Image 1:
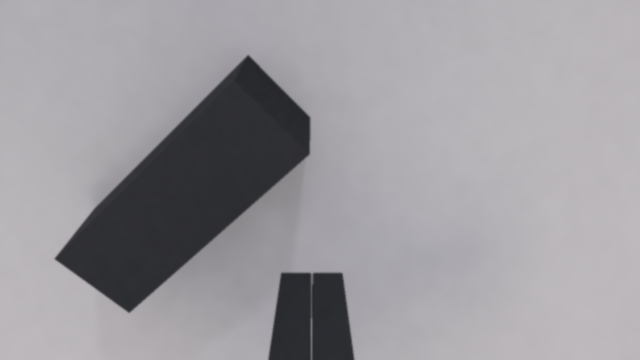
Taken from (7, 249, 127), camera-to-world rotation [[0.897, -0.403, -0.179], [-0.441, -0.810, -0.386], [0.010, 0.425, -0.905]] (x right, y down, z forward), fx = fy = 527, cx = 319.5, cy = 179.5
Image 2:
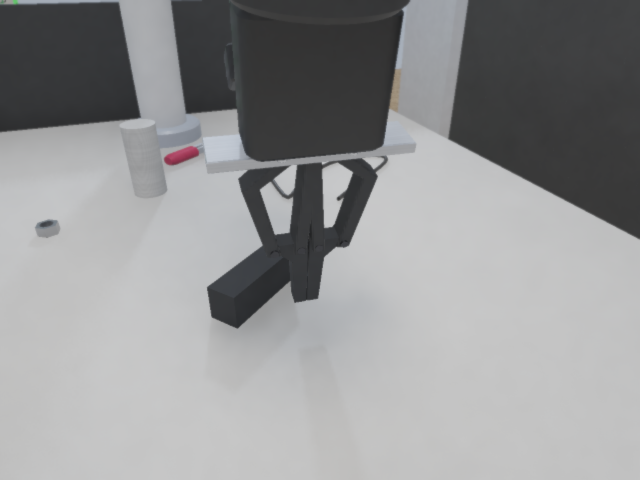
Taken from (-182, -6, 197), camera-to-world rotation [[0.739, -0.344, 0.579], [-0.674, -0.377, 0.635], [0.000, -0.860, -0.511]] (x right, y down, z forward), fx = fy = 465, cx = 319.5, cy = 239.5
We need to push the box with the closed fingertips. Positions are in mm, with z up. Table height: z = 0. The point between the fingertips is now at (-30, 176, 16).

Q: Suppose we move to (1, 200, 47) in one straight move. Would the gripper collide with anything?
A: No.

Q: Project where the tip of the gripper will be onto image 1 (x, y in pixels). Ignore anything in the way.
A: (407, 228)

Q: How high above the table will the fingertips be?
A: 47 mm
